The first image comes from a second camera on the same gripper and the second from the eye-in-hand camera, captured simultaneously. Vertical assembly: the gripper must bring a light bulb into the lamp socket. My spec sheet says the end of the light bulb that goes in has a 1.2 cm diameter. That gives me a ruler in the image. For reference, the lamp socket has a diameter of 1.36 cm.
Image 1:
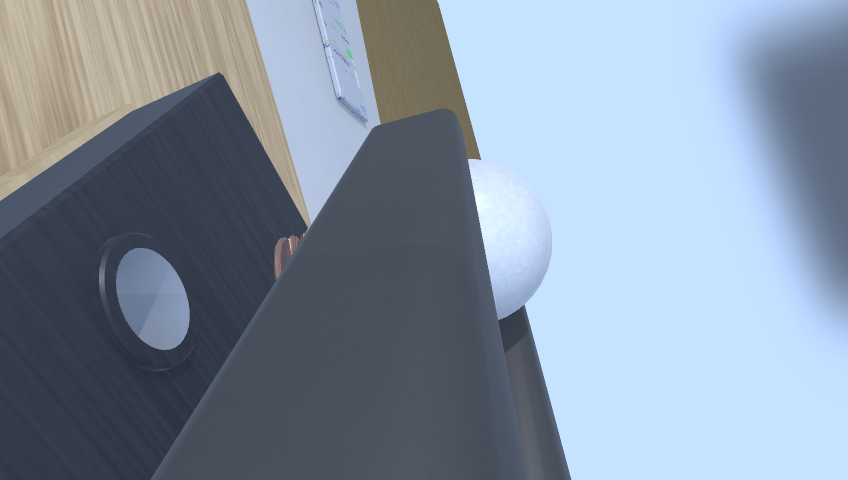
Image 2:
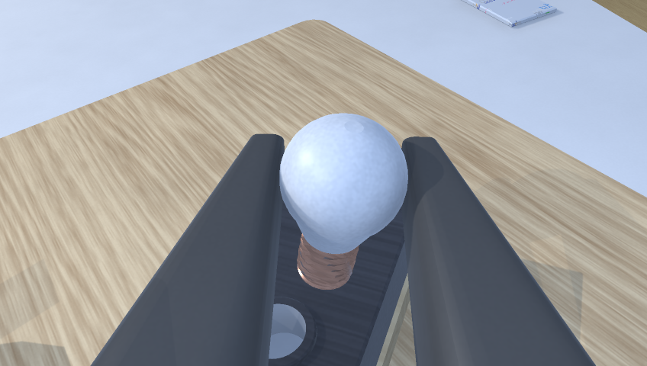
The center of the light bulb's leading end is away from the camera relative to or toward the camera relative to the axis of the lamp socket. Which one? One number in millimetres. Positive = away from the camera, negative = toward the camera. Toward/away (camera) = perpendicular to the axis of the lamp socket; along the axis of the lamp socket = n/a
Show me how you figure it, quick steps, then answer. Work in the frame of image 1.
Image 1: leading end at (288, 278), lamp socket at (155, 298)
Image 2: leading end at (324, 268), lamp socket at (275, 330)
Let g be the gap along the axis, d the offset away from image 1's camera, and s the offset downward in image 1
s ≈ 3.5 mm
In image 1 it looks 17.3 mm out along the axis: 0.81 g + 0.58 d - 0.01 s = 17.3
In image 2 it looks 12.9 mm across the axis (right is positive): 0.86 d + 0.51 s = 12.9
Solving: g = 12.1 mm, d = 12.9 mm
Final answer: 12.9

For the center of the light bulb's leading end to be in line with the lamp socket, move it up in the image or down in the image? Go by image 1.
up

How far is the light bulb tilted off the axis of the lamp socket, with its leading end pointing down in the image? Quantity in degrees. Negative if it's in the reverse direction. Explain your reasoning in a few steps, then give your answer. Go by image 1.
Leading end at (288, 278)
30 mm back along its center line: (497, 236)
If it were straight, that would be at (486, 207)
The difference has a component of 31.7 px down in the image
At about 7.46 px/mm, that's 31.7 / 7.46 = 4.2 mm
Its tail end leans asin(4.2 / 30) = 8° that way, so its leading end points up in the image
Final answer: -8

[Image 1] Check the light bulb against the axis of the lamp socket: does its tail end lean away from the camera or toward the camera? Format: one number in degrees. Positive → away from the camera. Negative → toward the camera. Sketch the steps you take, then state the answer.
If it were straight, the light bulb would be seen about 65° from end-on
It's seen about 73° from end-on
Its tail end leans 73 - 65 = 8° away from the camera, so its leading end points toward the camera
Final answer: 8
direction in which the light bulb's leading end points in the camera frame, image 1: [-0.98, 0.20, 0.10]
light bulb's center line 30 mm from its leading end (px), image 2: (346, 160)
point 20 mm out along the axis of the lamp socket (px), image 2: (261, 273)
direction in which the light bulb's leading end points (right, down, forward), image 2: [-0.13, 0.73, 0.67]
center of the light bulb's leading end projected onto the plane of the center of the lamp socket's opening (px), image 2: (327, 301)
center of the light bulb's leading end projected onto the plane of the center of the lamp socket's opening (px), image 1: (216, 303)

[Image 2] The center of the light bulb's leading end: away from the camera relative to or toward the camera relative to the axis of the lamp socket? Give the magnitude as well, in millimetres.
away, 4.9 mm

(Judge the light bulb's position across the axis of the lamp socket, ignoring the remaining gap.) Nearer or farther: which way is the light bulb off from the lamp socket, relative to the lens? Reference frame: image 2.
Farther
